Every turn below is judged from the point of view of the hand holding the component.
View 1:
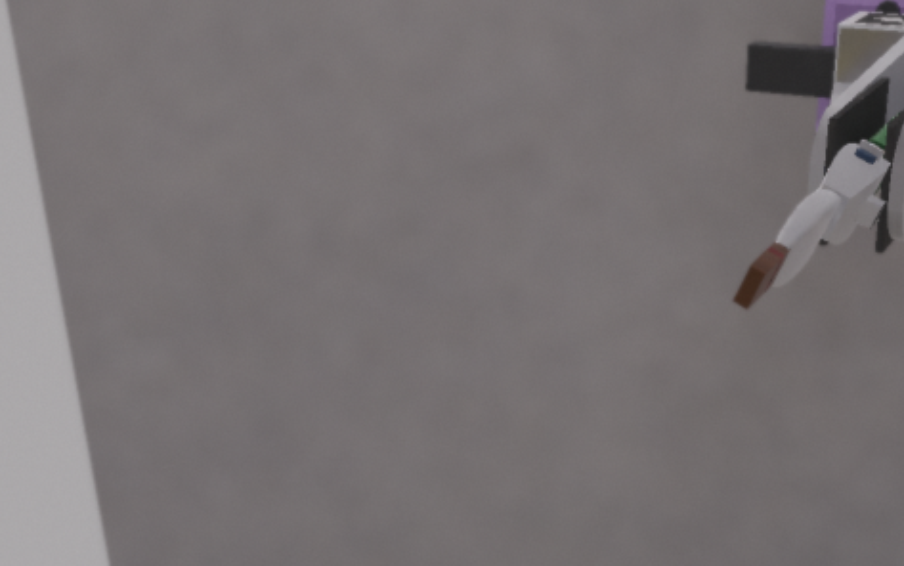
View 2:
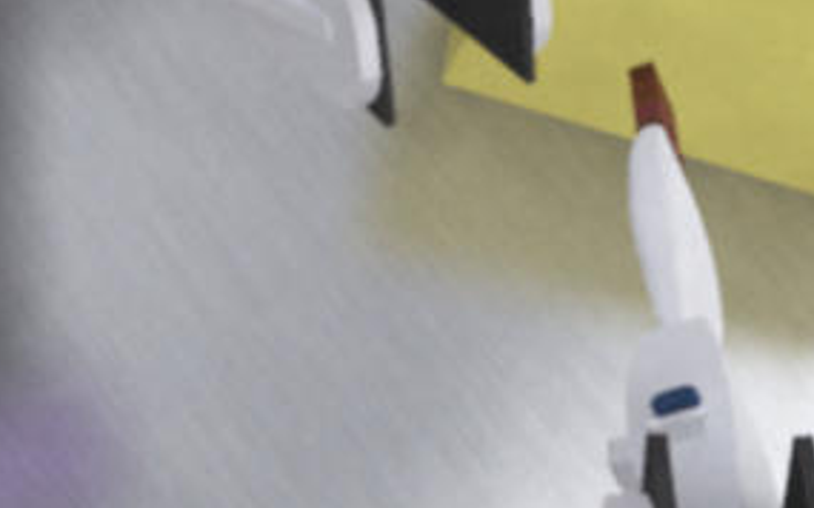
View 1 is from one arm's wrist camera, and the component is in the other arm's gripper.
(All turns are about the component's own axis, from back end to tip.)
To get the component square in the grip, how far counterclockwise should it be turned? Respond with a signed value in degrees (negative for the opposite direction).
-23
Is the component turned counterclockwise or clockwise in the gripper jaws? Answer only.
counterclockwise
